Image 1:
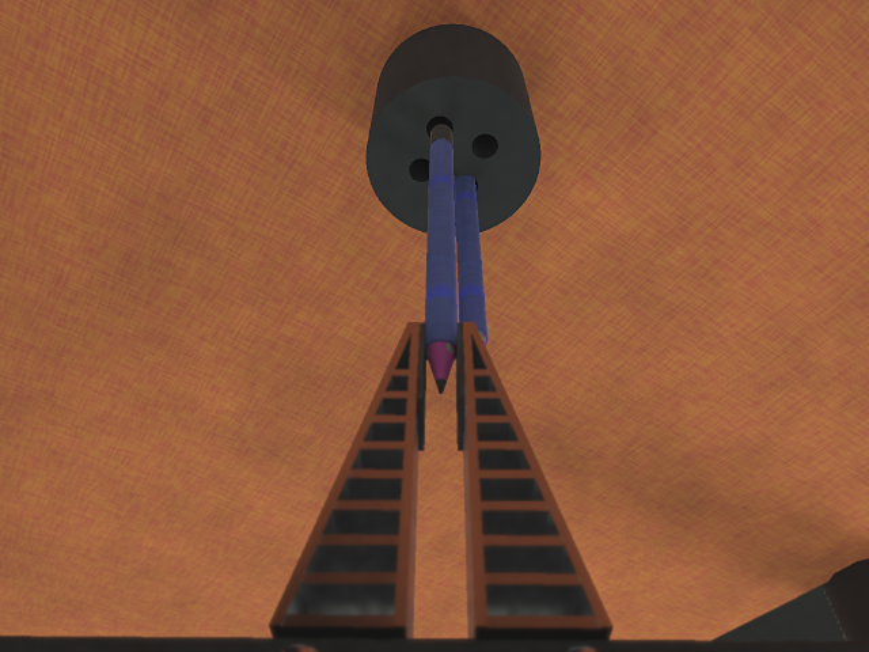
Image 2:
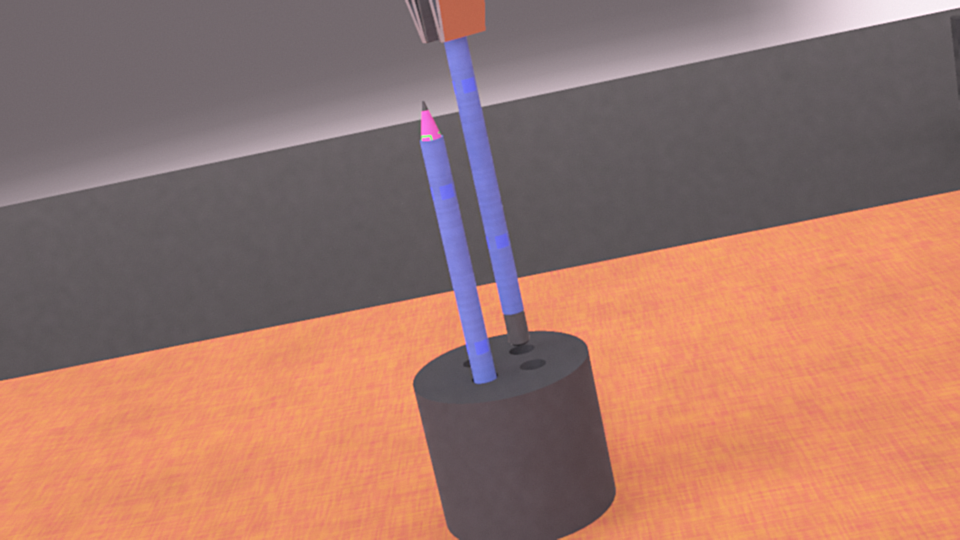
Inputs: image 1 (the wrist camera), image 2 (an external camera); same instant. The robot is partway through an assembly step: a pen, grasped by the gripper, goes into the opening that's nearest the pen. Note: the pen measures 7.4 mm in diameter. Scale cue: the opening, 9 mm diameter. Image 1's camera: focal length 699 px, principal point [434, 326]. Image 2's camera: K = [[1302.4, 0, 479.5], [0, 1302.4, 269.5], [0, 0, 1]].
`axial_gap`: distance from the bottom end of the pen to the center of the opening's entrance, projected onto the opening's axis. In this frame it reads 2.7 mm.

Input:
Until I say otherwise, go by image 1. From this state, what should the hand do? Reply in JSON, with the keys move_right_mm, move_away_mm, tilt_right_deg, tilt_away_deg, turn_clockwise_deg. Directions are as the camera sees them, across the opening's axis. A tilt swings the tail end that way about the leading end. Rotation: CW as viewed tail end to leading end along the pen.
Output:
{"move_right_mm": -0.5, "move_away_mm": -0.4, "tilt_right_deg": 0, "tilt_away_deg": 0, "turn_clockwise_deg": 0}
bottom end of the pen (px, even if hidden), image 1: [441, 133]
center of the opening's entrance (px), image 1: [439, 128]
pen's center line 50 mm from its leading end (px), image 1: [441, 213]
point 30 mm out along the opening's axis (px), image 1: [440, 172]
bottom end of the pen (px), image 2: [520, 342]
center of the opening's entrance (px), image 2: [521, 349]
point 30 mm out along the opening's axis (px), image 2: [504, 267]
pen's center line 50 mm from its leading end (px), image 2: [490, 202]
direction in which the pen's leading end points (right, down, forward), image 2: [0.21, 0.94, 0.28]
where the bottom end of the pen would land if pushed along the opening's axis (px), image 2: [521, 350]
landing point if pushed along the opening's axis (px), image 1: [441, 129]

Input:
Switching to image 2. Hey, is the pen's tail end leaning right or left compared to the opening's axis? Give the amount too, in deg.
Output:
0.0°

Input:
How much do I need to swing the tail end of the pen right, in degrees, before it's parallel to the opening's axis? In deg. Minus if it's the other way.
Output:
0.0
